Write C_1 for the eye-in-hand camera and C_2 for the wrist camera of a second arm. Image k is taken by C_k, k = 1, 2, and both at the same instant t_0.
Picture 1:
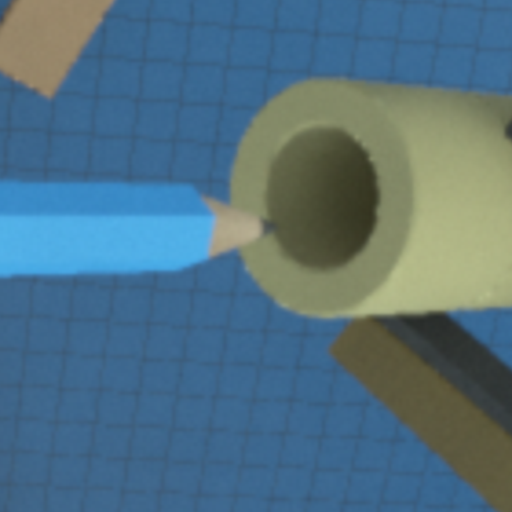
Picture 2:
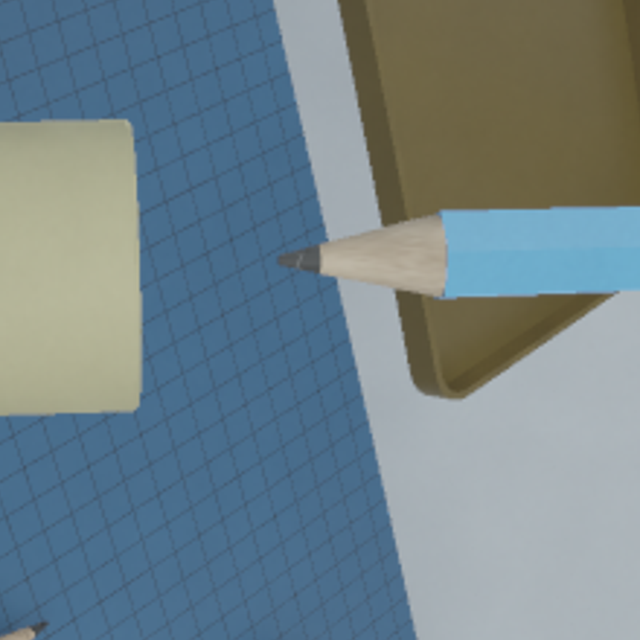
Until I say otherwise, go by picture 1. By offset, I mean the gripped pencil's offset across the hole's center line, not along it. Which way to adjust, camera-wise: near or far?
Far.
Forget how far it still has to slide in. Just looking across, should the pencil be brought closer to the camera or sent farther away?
farther away
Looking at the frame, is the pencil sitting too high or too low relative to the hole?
Too low
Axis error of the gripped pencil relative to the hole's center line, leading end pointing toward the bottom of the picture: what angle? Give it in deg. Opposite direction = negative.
0
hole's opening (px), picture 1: (318, 197)
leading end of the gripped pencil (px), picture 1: (273, 227)
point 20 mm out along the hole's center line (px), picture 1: (187, 195)
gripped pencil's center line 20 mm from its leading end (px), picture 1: (129, 228)
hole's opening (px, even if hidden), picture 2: (133, 265)
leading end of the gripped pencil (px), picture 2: (278, 260)
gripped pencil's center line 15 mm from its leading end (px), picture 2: (461, 254)
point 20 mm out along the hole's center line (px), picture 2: (374, 258)
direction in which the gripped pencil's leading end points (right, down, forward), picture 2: [-0.99, 0.03, -0.12]
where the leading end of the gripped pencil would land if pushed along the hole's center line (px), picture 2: (135, 264)
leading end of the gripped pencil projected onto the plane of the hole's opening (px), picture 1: (345, 227)
